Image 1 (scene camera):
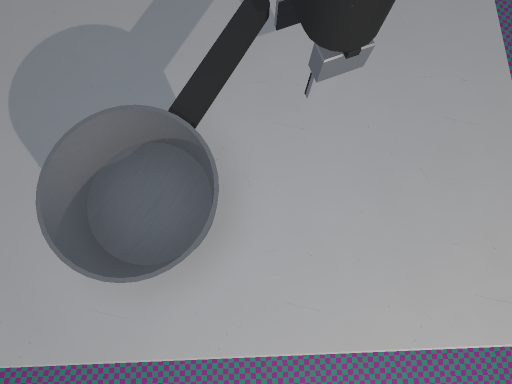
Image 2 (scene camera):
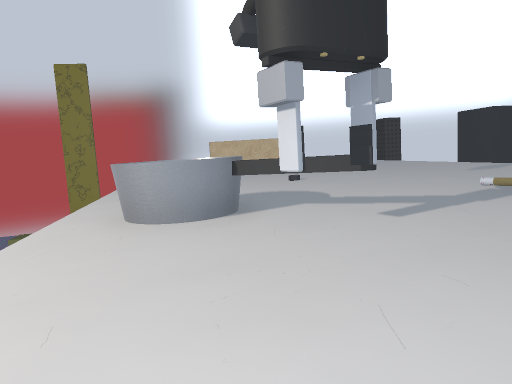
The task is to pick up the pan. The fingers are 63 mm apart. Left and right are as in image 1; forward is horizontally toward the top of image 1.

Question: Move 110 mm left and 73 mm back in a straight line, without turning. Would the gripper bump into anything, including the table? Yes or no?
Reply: Yes
